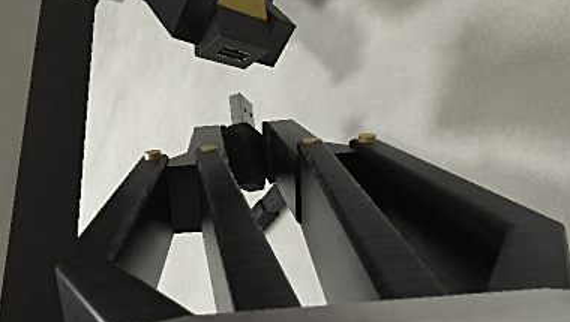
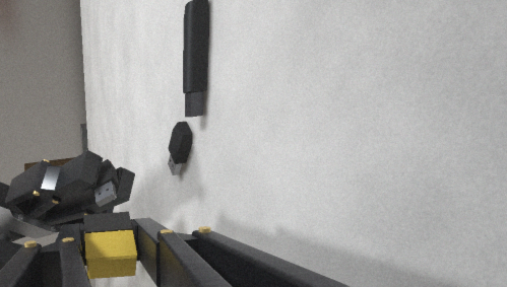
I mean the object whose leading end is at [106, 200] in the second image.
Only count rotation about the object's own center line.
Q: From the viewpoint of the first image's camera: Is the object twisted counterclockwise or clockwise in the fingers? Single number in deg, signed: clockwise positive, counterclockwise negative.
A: -25.6
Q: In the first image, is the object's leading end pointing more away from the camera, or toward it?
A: Away
